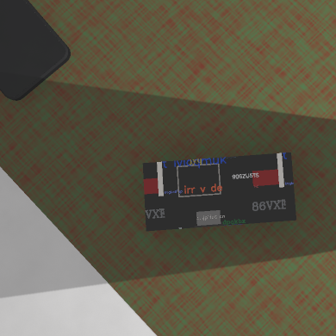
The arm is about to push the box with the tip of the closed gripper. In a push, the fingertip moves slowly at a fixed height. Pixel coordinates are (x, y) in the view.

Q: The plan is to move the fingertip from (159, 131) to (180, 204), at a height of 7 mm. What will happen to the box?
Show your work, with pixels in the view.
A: In the view, it goes mostly down.
The center of mass is at (220, 191).
The push's line passes left of the center of mass.
Pushing down, left of the center of mass, turns it counterclockwise.
Answer: It slides, and turns counterclockwise by about 35° (seen from above).
